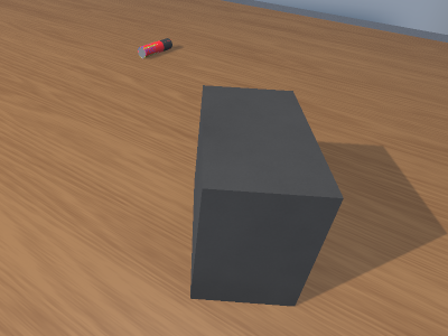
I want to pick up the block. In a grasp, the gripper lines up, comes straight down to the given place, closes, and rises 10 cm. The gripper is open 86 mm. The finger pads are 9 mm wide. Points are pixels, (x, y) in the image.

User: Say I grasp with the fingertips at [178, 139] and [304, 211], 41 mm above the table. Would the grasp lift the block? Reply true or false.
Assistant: false
